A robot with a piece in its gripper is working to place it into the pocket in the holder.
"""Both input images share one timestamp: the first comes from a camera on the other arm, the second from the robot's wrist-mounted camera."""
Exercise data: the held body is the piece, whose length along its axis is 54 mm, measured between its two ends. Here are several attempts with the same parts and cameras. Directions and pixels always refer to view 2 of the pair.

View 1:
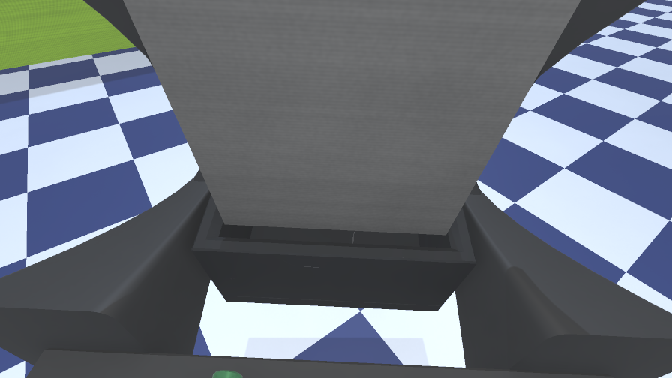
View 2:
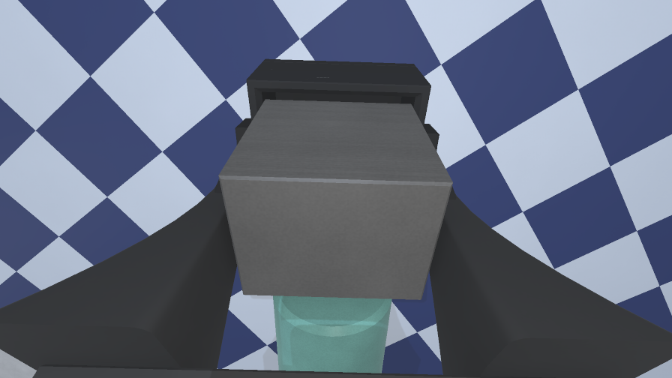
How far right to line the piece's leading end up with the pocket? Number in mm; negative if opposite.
0
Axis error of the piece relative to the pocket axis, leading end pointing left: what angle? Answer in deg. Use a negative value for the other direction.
0
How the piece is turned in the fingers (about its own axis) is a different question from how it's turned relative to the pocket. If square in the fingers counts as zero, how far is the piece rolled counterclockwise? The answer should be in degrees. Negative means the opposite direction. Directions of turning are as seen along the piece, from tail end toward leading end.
0
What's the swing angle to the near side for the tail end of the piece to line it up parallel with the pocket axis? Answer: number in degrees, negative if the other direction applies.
0
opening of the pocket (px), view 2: (336, 151)

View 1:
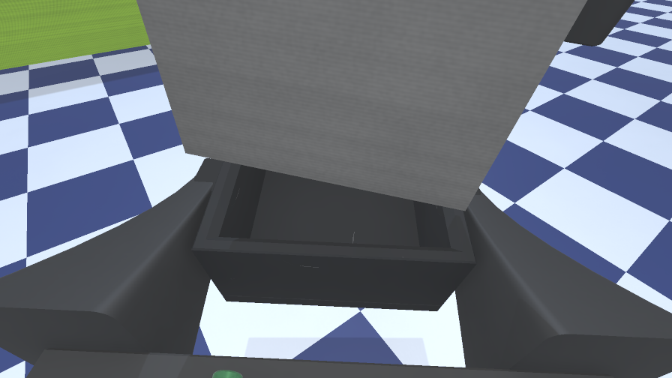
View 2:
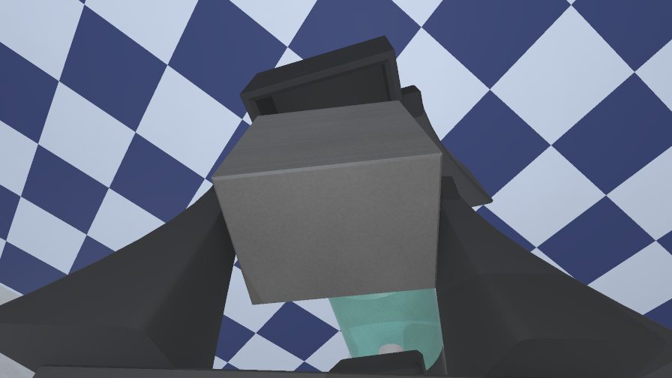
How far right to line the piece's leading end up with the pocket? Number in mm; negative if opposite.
-1
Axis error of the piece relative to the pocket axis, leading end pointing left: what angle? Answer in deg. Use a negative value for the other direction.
1
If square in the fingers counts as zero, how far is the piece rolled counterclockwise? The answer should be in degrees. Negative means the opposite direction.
8
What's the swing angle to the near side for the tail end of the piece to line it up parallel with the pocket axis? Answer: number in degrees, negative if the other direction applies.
-6
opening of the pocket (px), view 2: (332, 133)

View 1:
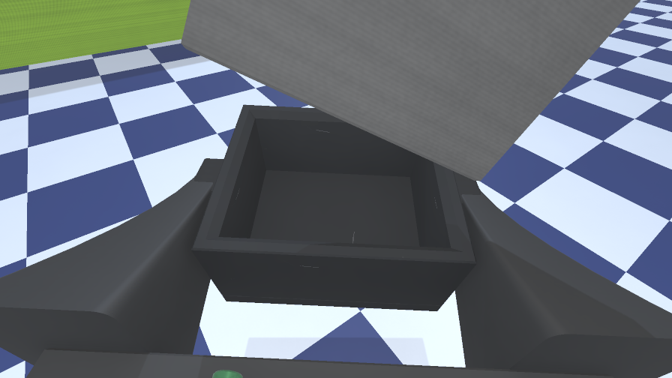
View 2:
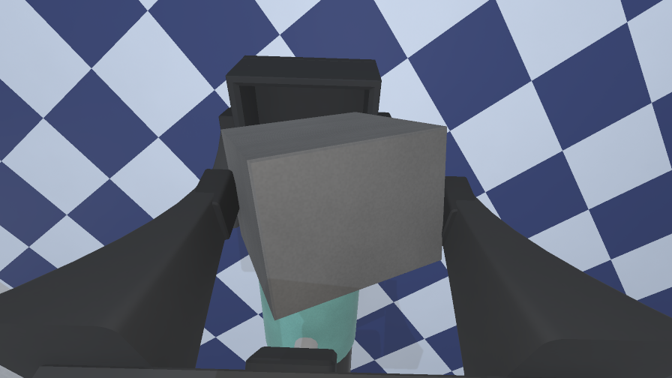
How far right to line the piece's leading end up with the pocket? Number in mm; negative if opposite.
0
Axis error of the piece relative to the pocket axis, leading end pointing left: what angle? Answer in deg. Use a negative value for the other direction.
20
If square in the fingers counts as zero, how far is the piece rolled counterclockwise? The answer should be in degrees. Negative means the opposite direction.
6
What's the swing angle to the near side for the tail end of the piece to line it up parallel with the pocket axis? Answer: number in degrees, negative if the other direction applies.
-24
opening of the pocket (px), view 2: (305, 136)

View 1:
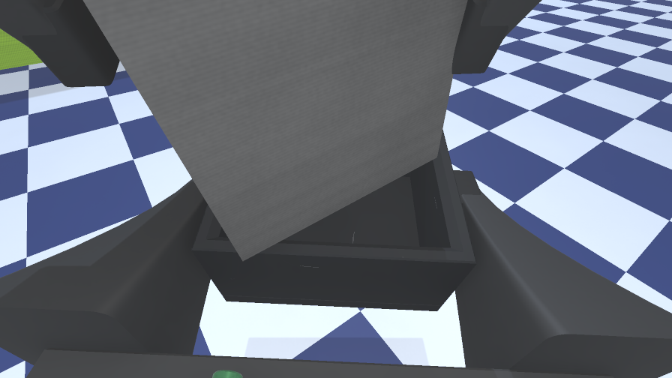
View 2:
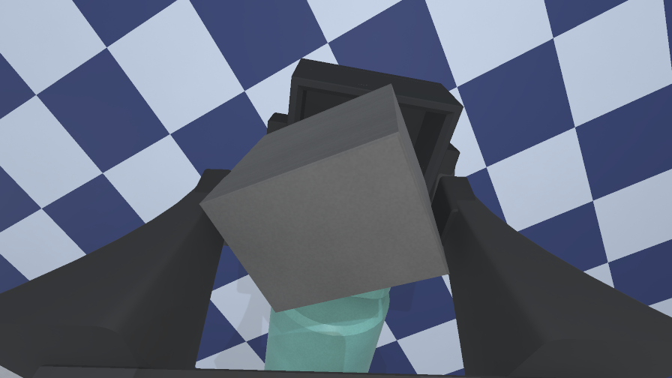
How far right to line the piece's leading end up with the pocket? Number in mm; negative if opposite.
8
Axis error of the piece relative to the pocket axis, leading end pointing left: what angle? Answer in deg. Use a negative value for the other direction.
-6
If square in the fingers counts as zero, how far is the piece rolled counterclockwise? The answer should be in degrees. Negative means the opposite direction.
25
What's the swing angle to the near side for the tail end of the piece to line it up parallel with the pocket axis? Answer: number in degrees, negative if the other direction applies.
-5
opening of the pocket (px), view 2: (364, 156)

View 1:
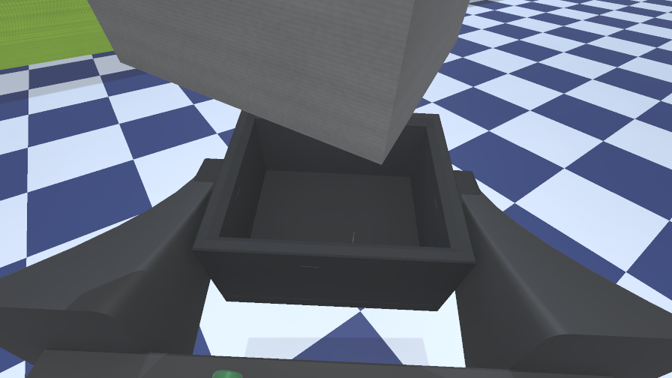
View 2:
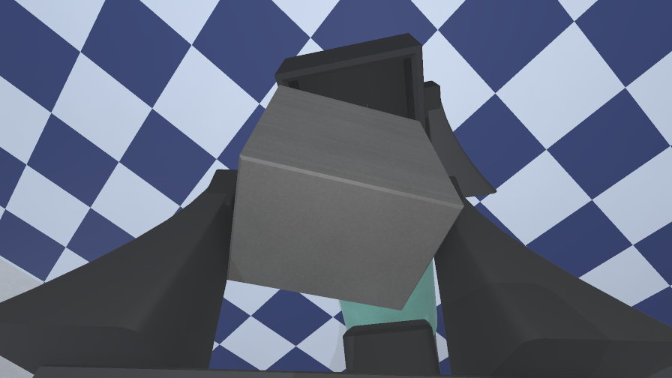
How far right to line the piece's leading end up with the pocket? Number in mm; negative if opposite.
9
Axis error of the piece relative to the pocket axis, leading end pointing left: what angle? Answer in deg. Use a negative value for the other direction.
0
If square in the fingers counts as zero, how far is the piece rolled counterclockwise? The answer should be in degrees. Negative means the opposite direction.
-13
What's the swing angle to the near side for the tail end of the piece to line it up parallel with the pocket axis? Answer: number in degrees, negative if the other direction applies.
0
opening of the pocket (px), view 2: (356, 118)
